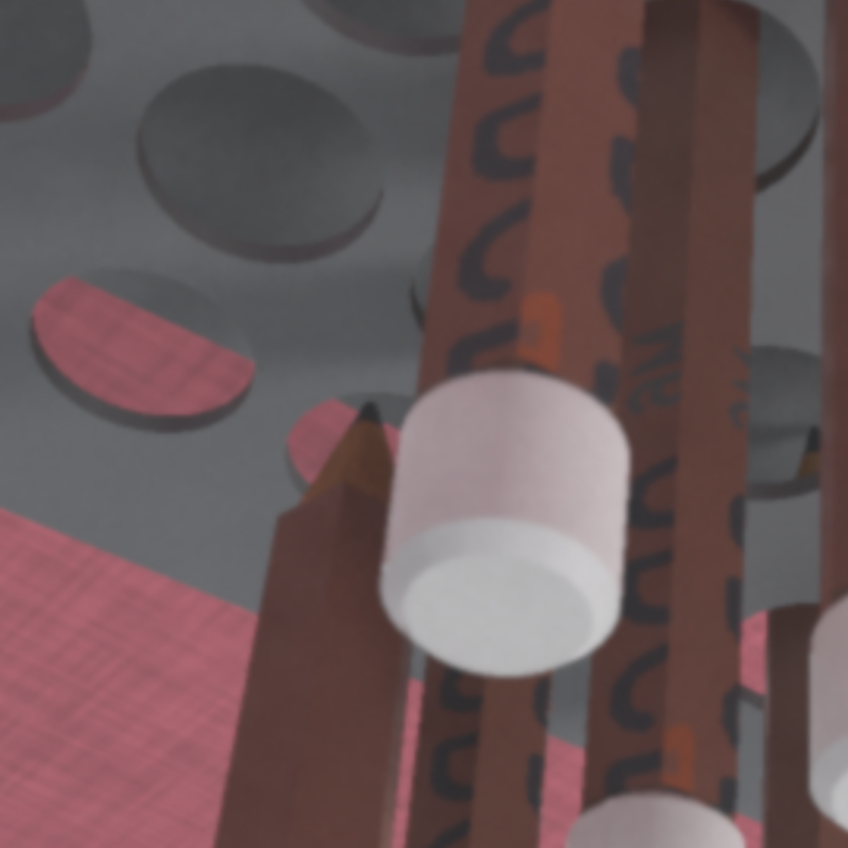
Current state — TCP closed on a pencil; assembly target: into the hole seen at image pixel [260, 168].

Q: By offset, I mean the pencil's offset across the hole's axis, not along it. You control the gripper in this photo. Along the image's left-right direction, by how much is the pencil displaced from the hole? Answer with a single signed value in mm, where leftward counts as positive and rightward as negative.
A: -10 mm
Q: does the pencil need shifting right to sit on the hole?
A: no
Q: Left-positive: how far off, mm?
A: -10 mm
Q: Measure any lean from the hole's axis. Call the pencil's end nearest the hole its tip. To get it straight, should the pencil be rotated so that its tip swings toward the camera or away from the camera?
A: Toward the camera
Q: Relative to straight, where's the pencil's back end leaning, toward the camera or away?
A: It's leaning toward the camera.
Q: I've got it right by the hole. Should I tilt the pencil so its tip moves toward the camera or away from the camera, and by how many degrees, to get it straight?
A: Tip toward the camera, 17°
